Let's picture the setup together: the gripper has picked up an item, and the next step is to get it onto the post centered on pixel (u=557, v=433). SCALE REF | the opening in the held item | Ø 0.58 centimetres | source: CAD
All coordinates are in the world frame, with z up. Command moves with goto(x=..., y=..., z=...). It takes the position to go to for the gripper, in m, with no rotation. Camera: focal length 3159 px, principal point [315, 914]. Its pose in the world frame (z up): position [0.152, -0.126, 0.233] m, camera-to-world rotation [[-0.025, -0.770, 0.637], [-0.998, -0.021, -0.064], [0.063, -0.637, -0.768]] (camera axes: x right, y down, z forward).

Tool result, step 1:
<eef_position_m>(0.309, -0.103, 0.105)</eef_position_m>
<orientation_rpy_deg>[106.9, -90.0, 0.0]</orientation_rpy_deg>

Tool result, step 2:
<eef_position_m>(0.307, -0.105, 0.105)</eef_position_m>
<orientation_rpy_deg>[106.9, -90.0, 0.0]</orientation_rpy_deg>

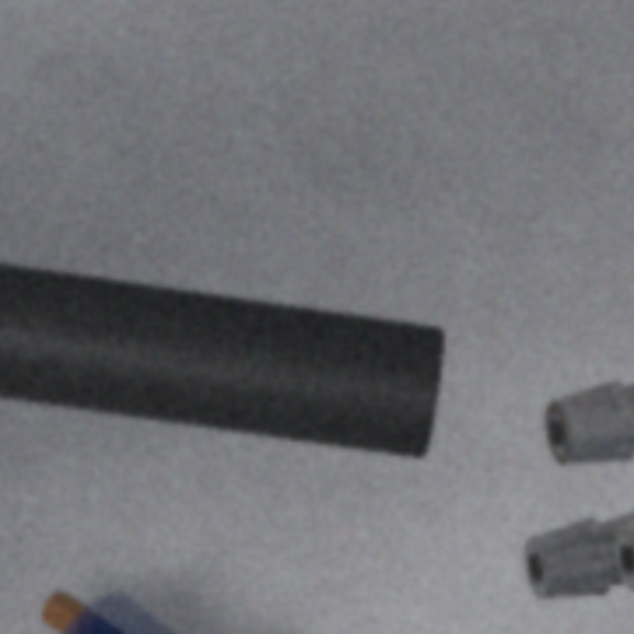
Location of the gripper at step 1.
(0.309, -0.103, 0.105)
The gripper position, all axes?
(0.307, -0.105, 0.105)
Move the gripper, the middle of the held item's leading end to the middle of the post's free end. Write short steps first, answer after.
Now at (0.307, -0.105, 0.105)
Move by (0.002, -0.008, -0.005)
x: 0.307 + 0.002 = 0.309
y: -0.105 - 0.008 = -0.113
z: 0.105 - 0.005 = 0.100
=> goto(x=0.309, y=-0.113, z=0.100)
